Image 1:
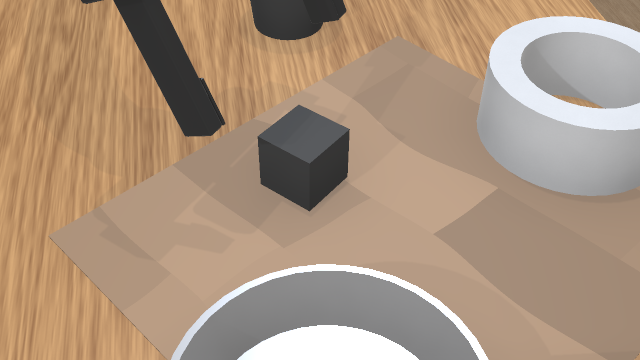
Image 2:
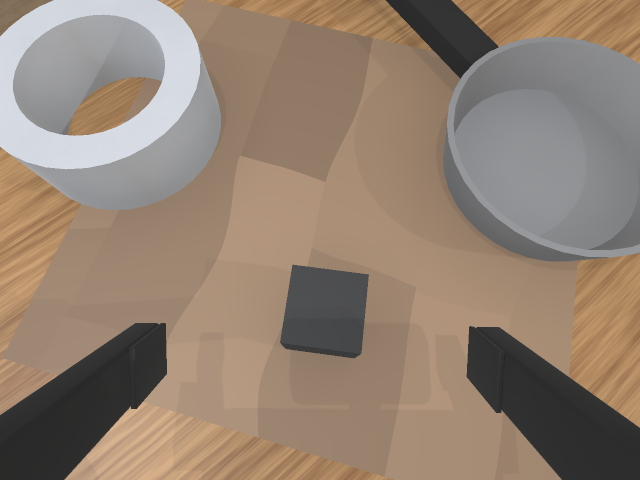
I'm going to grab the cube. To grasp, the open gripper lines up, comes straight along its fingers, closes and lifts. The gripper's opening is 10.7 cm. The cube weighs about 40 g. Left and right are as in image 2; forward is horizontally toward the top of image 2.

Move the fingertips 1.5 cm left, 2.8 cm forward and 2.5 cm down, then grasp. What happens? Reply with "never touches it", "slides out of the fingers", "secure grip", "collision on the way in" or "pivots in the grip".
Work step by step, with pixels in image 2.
Open fingertips: [158, 285] and [404, 288]
Their height above the table: 4.3 cm
Way in: clear.
Between the pads: nothing. They close 0.4 cm short of it.
Answer: never touches it

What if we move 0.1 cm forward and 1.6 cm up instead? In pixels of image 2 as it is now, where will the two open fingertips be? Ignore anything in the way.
[150, 341] and [484, 344]

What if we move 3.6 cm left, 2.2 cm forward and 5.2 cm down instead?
[135, 310] and [352, 312]
